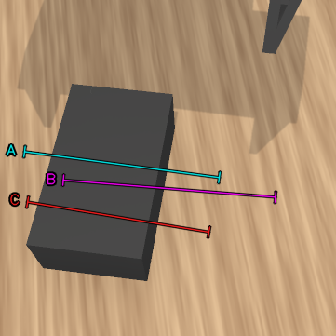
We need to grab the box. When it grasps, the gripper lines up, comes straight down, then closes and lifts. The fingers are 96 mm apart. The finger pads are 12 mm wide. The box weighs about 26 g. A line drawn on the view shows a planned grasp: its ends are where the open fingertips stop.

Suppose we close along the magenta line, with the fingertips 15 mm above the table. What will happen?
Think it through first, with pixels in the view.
Open fingertips: (63, 180) and (275, 197)
Way in: a finger hits the box at (52, 155).
Answer: A finger hits the box on the way in.
